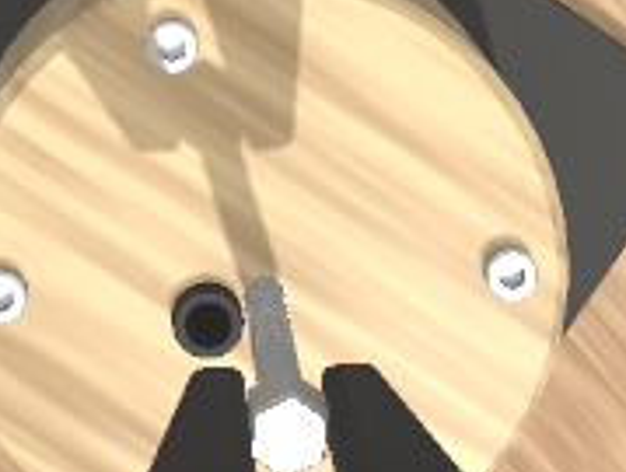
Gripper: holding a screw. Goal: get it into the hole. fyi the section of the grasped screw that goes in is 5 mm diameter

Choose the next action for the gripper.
Shift the screw 7.0 mm left and 2.7 mm farther from the camera. Then push it straight in.
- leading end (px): (263, 295)
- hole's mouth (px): (208, 325)
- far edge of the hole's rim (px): (211, 348)
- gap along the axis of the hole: 0.1 mm
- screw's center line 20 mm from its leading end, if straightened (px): (279, 383)
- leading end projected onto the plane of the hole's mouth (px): (263, 294)
